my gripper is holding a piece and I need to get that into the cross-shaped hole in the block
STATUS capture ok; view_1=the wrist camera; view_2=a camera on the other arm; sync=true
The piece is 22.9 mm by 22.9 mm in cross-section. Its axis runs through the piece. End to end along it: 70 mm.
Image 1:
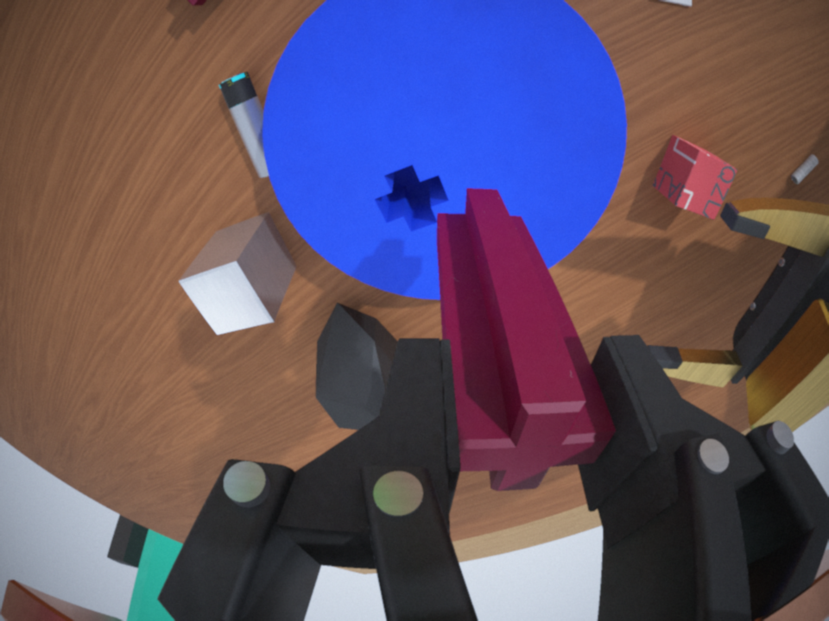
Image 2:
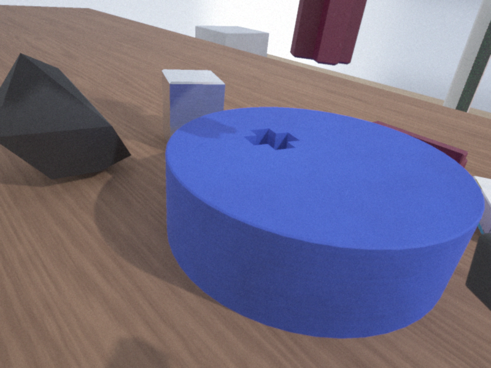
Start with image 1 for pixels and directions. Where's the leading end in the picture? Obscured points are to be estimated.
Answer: (478, 226)
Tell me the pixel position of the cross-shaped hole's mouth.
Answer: (411, 199)
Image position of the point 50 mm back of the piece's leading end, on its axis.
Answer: (512, 357)
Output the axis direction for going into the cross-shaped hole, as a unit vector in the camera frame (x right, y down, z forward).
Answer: [0.00, -0.65, 0.76]
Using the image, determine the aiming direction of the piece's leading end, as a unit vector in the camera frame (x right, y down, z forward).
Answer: [0.02, -0.62, 0.78]
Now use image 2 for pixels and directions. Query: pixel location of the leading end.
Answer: (319, 59)
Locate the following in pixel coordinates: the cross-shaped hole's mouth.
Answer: (272, 138)
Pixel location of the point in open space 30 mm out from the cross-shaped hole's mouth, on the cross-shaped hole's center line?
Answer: (280, 76)
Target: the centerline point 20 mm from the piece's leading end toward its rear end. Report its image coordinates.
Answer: (331, 3)
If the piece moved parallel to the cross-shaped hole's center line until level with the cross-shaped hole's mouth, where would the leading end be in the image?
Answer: (301, 155)
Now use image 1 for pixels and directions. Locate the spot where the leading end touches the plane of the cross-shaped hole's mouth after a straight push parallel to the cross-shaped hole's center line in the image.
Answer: (462, 173)
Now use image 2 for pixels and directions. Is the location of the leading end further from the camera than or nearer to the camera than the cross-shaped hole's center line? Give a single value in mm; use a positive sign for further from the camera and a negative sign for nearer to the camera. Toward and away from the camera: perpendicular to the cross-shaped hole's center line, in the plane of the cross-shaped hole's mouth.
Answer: -16
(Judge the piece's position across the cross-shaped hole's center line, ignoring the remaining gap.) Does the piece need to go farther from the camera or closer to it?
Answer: Farther from the camera, by 16 mm.
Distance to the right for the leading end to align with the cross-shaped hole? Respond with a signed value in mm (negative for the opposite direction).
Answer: -15
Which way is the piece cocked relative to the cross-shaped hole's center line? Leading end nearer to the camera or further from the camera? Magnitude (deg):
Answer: Nearer, 2°
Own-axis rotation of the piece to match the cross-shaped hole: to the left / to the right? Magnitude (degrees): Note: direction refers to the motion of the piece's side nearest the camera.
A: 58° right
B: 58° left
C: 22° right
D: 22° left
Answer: C
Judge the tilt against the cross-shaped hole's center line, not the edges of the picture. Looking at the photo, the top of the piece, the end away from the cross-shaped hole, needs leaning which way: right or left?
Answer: left
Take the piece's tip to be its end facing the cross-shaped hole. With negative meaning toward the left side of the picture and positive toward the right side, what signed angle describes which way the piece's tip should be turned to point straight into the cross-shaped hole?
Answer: +2°
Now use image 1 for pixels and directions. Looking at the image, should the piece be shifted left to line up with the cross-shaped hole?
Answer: Yes
